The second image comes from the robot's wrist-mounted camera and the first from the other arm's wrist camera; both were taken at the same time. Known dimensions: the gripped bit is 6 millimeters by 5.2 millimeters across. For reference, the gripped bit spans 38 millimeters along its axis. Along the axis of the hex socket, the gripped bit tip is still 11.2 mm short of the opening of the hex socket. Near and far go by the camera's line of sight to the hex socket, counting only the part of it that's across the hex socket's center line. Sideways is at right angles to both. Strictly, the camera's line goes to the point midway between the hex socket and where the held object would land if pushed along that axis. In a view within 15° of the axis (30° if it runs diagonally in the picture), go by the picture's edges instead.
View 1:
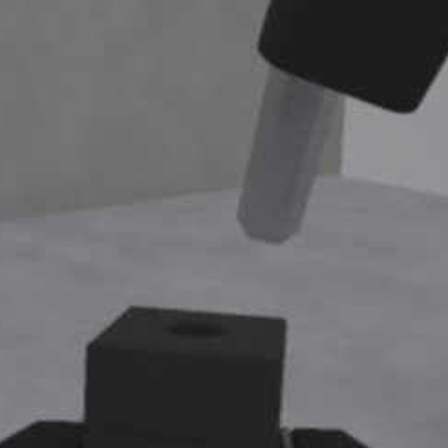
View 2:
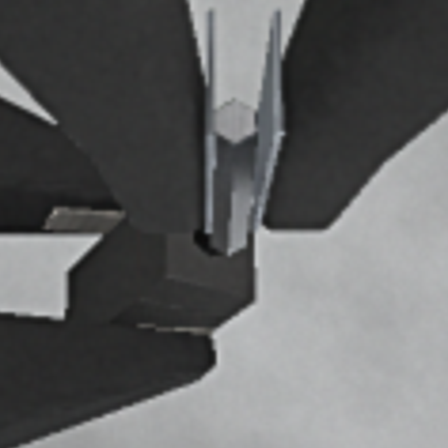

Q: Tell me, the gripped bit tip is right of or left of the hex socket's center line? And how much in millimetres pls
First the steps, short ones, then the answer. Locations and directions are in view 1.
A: Leading end at (266, 227), hex socket at (195, 328)
Gap along the axis ≈ 11.2 mm
Pushed straight in, it lands at (259, 344)
Its miss has a component of 64.3 px right
Scale that way ≈ 10.22 px/mm
Offset = 64.3 / 10.22 = 6.3 mm
Final answer: 6.3 mm right

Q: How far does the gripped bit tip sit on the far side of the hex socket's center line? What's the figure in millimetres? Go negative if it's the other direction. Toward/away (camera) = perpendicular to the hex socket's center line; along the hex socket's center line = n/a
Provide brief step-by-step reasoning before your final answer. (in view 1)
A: View 1: leading end at (266, 227), hex socket at (195, 328)
View 2: leading end at (228, 236), hex socket at (211, 238)
Let g be the gap along the axis, d the offset away from view 1's camera, and s the offset to the right in view 1
s ≈ 6.3 mm
In view 1 it looks 9.7 mm out along the axis: 0.97 g + 0.24 d - 0.01 s = 9.7
In view 2 it looks 1.4 mm across the axis (down is positive): 0.66 d + 0.75 s = 1.4
Solving: g = 11.3 mm, d = -5.0 mm
Final answer: -5.0

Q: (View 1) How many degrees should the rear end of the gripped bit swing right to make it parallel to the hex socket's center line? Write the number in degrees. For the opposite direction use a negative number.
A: -7

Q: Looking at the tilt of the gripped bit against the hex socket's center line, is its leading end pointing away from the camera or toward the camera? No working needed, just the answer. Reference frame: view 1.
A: away
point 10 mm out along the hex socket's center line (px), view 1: (200, 230)
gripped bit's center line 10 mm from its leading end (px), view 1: (289, 137)
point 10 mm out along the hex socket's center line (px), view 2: (246, 208)
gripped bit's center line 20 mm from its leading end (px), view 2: (231, 183)
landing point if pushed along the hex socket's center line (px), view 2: (188, 269)
